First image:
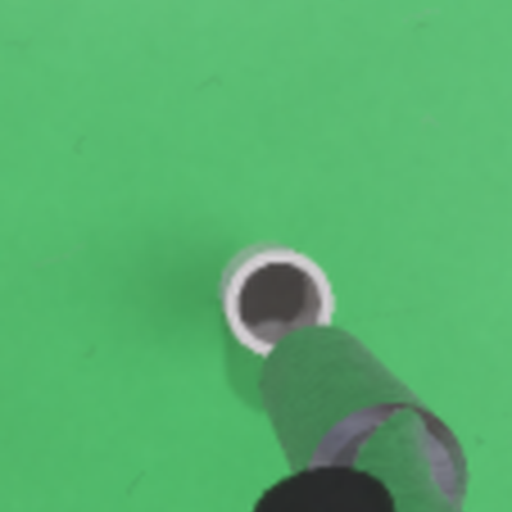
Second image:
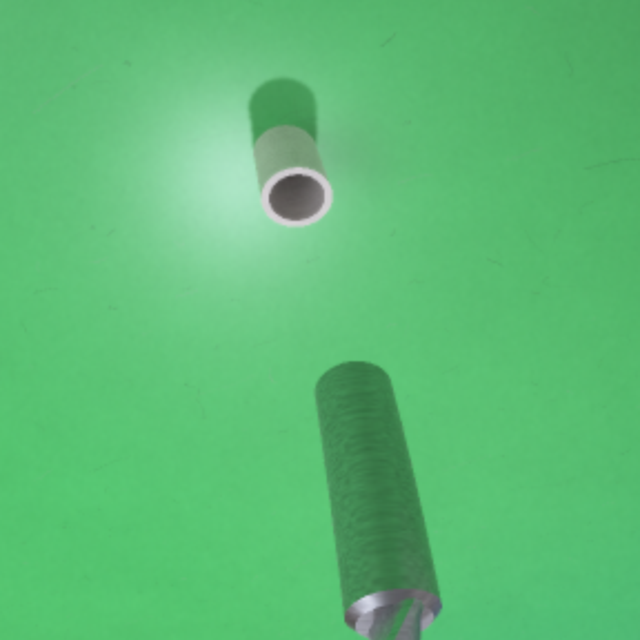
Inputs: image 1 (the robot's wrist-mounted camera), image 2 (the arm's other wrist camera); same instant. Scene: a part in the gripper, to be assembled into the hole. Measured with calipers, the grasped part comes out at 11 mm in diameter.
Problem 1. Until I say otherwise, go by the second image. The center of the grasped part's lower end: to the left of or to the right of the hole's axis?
Right
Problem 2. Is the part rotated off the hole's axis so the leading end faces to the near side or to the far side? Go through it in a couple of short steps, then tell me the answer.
If it were straight, the part would be seen about 46° from end-on
It's seen about 43° from end-on
Its rear end leans 46 - 43 = 3° to the near side, so its leading end points to the far side
Final answer: Far side
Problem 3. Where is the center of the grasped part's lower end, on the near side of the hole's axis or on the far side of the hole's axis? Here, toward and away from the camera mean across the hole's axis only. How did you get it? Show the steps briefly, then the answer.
Leading end at (352, 385), hole at (297, 197)
Gap along the axis ≈ 59.3 mm
Pushed straight in, it lands at (303, 191)
Its miss has a component of 5.3 px to the near side
Scale that way ≈ 4.07 px/mm
Offset = 5.3 / 4.07 = 1.3 mm
Final answer: Near side
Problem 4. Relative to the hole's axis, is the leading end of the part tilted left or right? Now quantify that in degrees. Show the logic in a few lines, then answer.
Leading end at (352, 385)
30 mm back along its center line: (385, 563)
If it were straight, that would be at (389, 568)
The difference has a component of 3.2 px left
At about 8.55 px/mm, that's 3.2 / 8.55 = 0.4 mm
Its rear end leans asin(0.4 / 30) = 1° that way, so its leading end points right
Final answer: Right, 1 degree
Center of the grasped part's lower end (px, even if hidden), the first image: (316, 381)
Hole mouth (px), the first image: (279, 304)
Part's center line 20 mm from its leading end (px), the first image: (349, 428)
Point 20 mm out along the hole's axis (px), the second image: (309, 247)
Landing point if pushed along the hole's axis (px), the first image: (270, 316)
